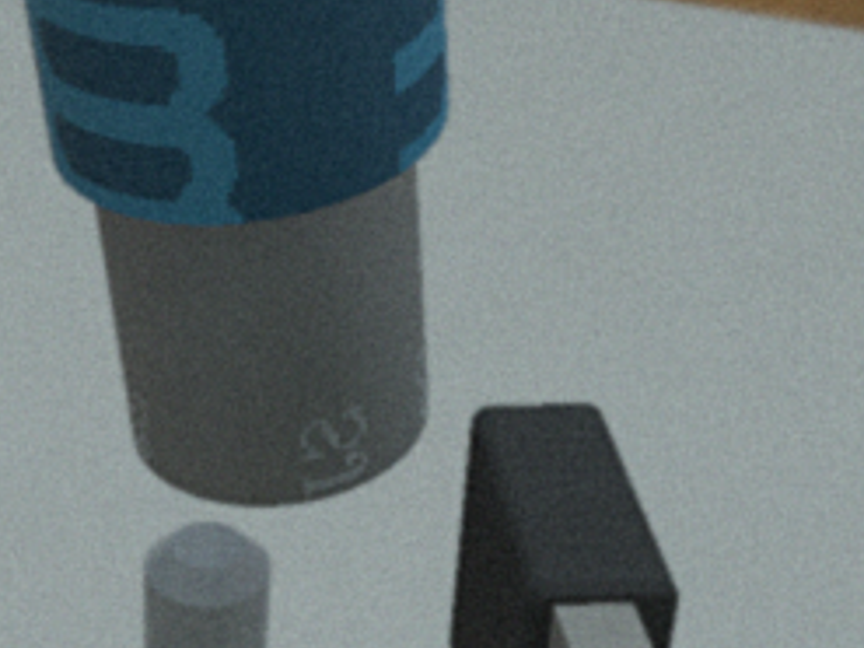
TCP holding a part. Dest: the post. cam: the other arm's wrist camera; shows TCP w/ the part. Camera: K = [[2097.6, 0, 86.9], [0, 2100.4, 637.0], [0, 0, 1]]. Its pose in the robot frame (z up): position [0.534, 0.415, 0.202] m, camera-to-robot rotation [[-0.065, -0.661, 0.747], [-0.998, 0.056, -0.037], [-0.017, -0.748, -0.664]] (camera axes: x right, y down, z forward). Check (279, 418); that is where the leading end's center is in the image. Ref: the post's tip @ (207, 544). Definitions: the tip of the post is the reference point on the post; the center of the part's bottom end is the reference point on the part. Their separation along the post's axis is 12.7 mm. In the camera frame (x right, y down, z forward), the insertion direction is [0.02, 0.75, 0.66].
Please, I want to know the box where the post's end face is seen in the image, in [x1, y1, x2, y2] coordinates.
[170, 521, 245, 568]
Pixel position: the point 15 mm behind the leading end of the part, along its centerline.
(259, 229)
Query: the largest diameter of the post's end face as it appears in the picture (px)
75
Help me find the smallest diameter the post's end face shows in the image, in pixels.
47
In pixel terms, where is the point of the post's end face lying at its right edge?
(245, 545)
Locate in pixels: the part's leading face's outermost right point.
(429, 407)
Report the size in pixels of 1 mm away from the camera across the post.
8.5
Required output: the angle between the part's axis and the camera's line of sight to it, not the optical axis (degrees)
55
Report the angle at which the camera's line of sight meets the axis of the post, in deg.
51
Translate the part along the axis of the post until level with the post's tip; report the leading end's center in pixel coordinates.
(272, 560)
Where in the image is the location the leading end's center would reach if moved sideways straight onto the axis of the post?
(211, 402)
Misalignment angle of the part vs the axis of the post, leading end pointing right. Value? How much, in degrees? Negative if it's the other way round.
8
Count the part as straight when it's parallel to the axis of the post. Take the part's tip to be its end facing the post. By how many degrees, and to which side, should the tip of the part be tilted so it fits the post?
8° to the left
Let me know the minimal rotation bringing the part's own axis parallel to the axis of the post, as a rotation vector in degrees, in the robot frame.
[7, -1, 0]
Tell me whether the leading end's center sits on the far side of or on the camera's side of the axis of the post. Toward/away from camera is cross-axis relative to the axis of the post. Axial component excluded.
camera's side
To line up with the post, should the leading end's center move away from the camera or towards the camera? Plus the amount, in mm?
1.6 mm away
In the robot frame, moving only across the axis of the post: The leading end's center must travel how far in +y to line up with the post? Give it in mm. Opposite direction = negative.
4.5
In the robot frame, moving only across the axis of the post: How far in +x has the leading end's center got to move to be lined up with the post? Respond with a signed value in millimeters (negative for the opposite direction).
2.3
